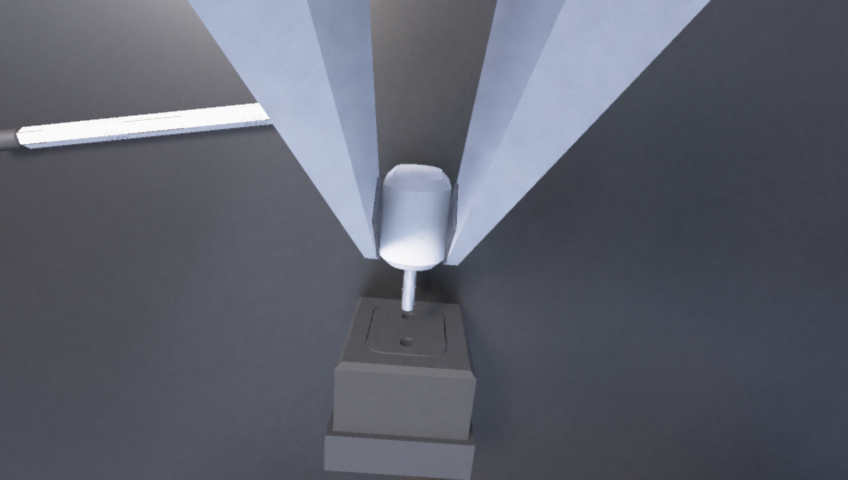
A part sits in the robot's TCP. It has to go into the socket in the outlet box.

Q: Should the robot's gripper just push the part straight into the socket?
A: No. Shift the part 0.7 mm right and 2.4 mm towards the camera. Then slide it straight in.
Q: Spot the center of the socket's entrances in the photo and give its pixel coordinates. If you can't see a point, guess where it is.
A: (407, 328)
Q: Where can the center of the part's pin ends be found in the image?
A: (408, 297)
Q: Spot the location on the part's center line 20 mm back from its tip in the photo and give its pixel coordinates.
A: (412, 245)
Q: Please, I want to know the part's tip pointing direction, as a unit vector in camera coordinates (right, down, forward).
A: [-0.08, 0.95, 0.31]
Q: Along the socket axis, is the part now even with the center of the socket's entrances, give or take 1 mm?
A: no
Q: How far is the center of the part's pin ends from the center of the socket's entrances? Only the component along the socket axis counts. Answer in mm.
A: 11.5 mm
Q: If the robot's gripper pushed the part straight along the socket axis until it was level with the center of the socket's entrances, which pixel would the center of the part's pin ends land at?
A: (406, 324)
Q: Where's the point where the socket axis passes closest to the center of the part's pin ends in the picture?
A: (410, 300)
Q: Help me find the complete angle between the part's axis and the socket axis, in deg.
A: 0
